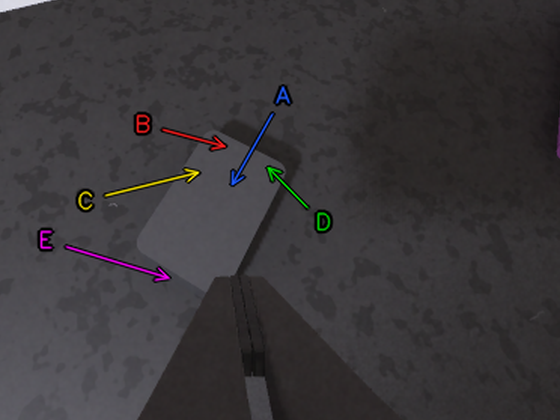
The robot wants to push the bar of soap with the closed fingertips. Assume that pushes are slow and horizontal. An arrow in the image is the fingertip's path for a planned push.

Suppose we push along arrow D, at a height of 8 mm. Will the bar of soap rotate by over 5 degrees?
Yes.
